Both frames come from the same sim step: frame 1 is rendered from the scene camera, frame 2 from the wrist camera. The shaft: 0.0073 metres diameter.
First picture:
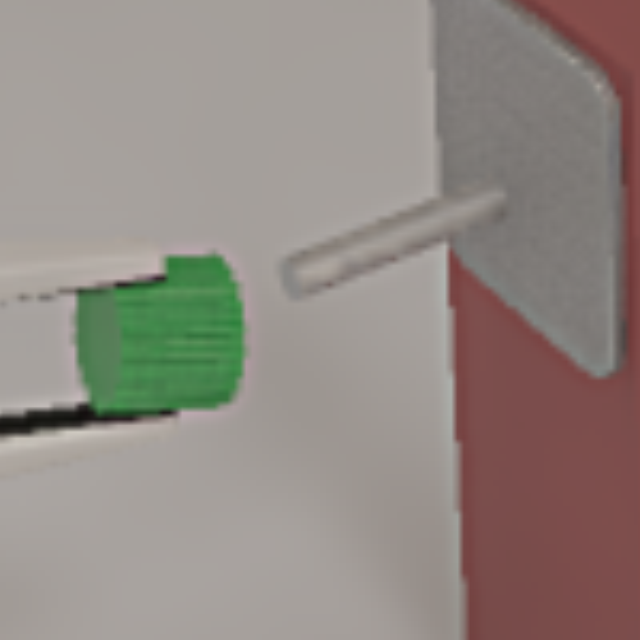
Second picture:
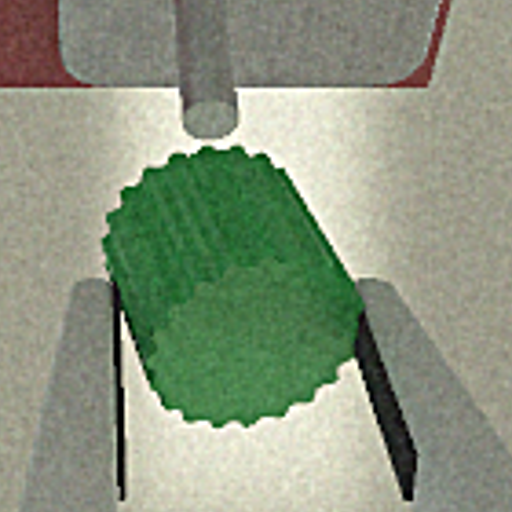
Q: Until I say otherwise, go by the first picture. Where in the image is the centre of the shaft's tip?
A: (289, 279)
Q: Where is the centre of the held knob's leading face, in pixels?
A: (219, 330)
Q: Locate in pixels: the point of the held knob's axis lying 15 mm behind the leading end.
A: (130, 335)
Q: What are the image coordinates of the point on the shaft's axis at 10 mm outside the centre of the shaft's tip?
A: (235, 301)
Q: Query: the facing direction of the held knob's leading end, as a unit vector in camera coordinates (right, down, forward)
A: [0.96, -0.04, 0.27]
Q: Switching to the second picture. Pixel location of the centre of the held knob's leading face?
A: (200, 228)
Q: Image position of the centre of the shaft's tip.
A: (210, 121)
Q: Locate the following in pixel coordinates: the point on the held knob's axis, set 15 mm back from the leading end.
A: (241, 312)
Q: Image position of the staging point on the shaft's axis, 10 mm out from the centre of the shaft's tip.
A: (216, 181)
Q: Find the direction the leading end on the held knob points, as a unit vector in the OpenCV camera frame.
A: [-0.23, -0.54, 0.81]
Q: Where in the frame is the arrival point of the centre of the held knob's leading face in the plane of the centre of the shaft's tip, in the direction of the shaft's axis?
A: (193, 137)
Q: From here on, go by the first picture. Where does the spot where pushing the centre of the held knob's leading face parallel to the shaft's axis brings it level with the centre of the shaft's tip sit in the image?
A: (299, 298)
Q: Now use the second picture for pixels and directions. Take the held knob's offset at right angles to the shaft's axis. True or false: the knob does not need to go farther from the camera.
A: True
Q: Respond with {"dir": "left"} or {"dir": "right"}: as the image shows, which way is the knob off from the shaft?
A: {"dir": "left"}
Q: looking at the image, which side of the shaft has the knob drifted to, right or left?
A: left
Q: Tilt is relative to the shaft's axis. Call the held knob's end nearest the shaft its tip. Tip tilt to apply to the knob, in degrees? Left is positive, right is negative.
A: -14°
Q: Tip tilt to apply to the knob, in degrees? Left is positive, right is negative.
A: -14°
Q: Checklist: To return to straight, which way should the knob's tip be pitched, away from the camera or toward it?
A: The tip should be pitched 11° toward the camera.
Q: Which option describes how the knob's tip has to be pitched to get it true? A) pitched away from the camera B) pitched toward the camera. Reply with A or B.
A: B
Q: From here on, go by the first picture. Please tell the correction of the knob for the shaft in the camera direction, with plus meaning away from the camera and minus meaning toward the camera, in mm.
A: +1.0 mm
